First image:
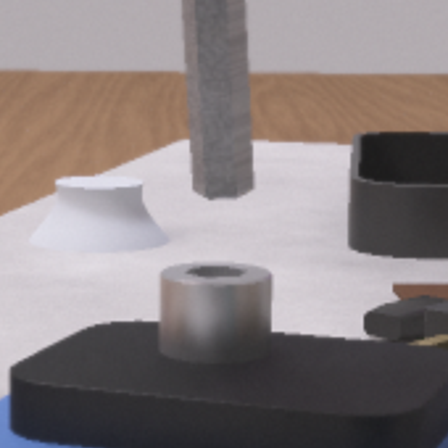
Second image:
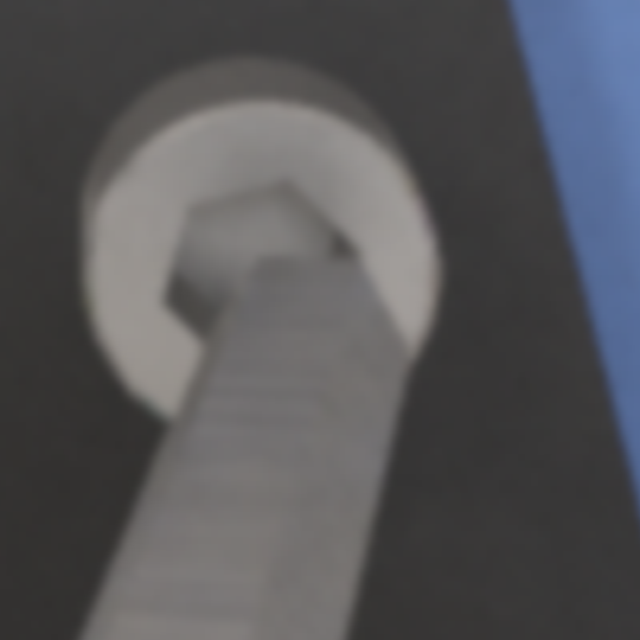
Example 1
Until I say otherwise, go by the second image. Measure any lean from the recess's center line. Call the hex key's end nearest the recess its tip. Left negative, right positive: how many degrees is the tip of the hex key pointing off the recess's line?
9°
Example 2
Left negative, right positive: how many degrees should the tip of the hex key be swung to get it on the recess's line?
-9°
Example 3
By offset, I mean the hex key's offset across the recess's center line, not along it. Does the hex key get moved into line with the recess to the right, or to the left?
left
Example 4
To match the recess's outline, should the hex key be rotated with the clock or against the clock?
against
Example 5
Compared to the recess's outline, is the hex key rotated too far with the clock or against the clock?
with
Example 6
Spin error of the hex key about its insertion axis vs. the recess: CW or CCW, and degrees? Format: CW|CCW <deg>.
CW 16
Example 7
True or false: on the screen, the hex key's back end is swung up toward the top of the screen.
False
